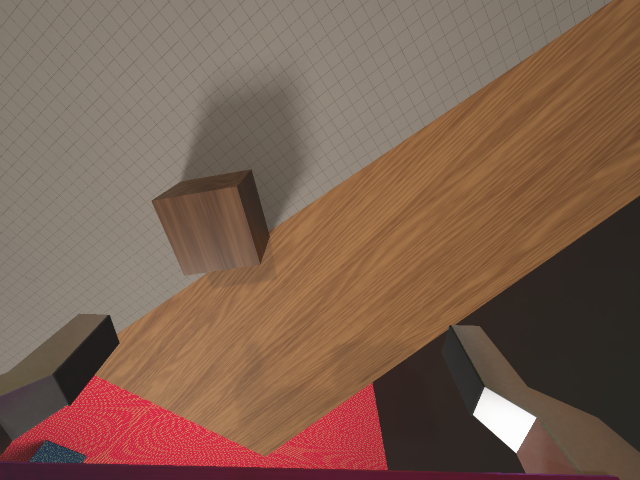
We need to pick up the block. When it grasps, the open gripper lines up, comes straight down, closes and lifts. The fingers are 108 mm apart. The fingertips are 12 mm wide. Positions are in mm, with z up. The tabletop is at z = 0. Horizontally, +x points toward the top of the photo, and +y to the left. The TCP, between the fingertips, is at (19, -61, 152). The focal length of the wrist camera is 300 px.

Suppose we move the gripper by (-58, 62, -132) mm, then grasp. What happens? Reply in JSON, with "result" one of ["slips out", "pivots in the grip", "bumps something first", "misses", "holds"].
{"result": "misses"}

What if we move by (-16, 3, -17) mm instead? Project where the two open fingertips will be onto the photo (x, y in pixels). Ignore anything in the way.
(144, 328) and (413, 336)

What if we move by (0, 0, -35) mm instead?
(165, 270) and (415, 278)

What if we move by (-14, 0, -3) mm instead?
(132, 353) and (434, 362)

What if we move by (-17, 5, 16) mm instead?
(86, 408) and (438, 417)
